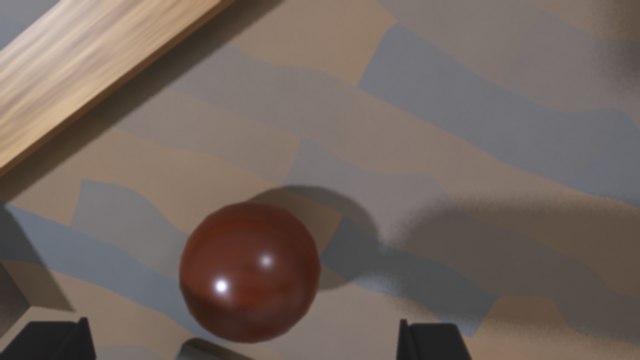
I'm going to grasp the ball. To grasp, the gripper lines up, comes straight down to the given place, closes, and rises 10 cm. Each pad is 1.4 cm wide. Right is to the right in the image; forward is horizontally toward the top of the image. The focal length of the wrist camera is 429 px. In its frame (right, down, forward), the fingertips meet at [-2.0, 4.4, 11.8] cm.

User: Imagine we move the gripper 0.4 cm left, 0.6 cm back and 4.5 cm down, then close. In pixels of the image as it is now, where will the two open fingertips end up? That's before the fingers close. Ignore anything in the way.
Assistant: [142, 264] and [364, 266]

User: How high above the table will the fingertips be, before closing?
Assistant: 1.2 cm

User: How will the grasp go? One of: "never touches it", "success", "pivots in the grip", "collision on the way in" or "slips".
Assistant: success
